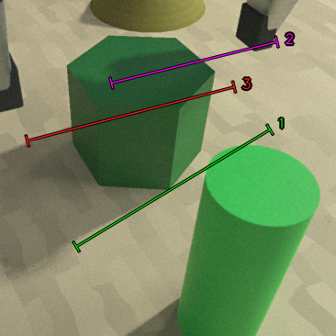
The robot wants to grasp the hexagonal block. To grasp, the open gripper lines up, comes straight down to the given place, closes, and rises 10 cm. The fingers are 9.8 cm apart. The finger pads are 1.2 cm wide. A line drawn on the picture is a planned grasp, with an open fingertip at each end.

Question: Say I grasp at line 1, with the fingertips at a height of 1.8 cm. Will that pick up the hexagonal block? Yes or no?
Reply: No
